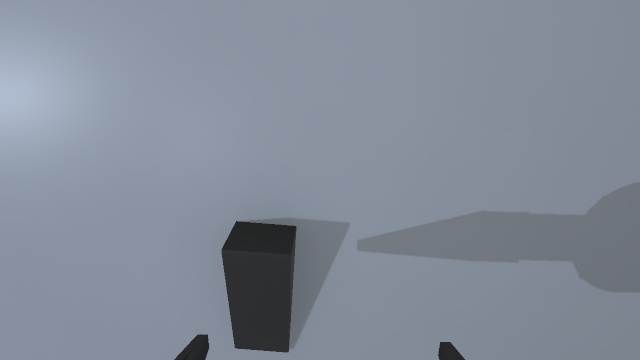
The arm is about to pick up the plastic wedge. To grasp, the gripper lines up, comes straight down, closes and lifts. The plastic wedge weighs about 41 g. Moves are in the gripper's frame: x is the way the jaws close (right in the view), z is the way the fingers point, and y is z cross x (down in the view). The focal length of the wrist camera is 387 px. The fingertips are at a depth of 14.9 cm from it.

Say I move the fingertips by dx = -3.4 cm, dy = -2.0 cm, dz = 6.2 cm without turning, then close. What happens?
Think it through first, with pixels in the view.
Open fingertips: [176, 222] and [346, 226]
Their height above the table: 0.5 cm
Way in: clear.
The fingers overlap it by 2.4 cm from their tips.
Width at the pads: 3.2 cm
Once gripped, the pads press on it head-on.
Weight: about 41 g
Center of mass: [261, 282], 3.0 cm horizontally from the middle of where it's gripped
The pads can hold that.
Answer: It's held firmly, and lifts cleanly.
